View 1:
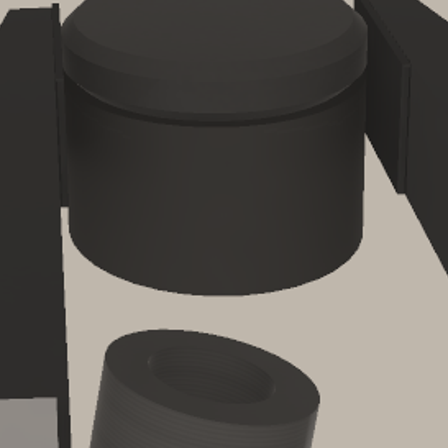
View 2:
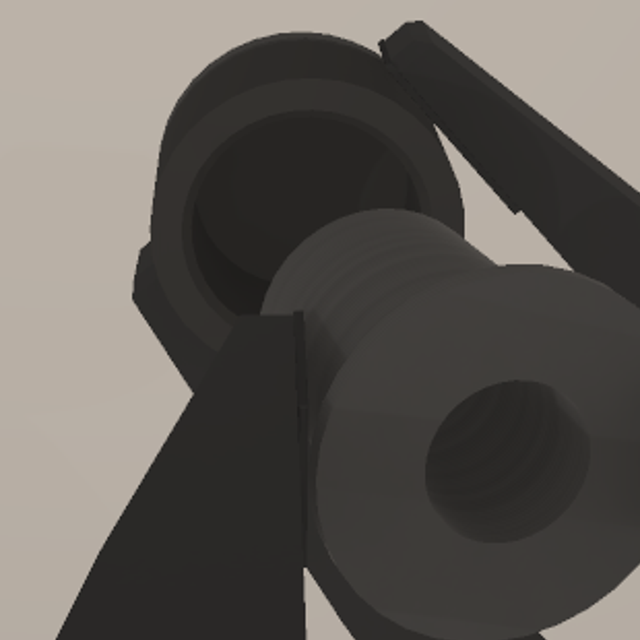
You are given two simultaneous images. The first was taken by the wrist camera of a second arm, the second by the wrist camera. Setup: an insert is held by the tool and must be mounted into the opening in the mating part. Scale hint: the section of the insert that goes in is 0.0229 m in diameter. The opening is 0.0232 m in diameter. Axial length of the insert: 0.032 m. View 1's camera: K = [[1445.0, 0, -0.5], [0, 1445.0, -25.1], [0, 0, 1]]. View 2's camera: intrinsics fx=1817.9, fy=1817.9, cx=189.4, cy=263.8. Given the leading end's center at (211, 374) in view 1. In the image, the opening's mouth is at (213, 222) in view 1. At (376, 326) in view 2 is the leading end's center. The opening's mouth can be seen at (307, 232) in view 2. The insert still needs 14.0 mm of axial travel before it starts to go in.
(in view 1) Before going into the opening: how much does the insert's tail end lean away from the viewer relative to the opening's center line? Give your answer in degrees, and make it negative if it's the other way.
-10
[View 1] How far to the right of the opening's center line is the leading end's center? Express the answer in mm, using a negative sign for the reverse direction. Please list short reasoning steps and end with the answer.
Leading end at (211, 374), opening at (213, 222)
Gap along the axis ≈ 14.0 mm
Pushed straight in, it lands at (210, 256)
Its miss has a component of 3.8 px to the left
Scale that way ≈ 9.53 px/mm
Offset = 3.8 / 9.53 = 0.4 mm
So: -0.4
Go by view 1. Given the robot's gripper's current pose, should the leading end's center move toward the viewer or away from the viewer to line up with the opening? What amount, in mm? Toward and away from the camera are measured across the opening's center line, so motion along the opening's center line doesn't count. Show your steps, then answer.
View 1: leading end at (211, 374), opening at (213, 222)
View 2: leading end at (376, 326), opening at (307, 232)
Let g be the gap along the axis, d the offset away from view 1's camera, and s the offset to the right in view 1
s ≈ -0.4 mm
In view 1 it looks 15.9 mm out along the axis: 0.89 g - 0.45 d = 15.9
In view 2 it looks 5.2 mm across the axis (right is positive): -0.64 d - 0.76 s = 5.2
Solving: g = 14.0 mm, d = -7.6 mm
So: 7.6 mm away
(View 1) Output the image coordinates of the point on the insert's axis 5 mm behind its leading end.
(203, 417)
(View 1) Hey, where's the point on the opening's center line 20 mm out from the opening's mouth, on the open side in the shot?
(215, 383)
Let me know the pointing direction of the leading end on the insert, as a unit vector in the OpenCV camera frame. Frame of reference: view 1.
[0.14, -0.98, -0.15]
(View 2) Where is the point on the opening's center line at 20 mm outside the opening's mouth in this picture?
(316, 300)
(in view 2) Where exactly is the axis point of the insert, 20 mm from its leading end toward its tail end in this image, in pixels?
(452, 405)
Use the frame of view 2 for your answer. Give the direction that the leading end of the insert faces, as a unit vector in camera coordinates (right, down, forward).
[-0.22, -0.30, 0.93]
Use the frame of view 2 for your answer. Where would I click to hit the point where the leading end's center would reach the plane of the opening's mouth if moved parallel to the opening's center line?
(365, 277)
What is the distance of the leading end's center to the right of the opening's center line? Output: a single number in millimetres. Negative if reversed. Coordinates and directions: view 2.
5.0
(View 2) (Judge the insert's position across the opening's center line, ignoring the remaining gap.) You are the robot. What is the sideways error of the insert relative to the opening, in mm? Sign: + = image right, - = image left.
+5.0 mm
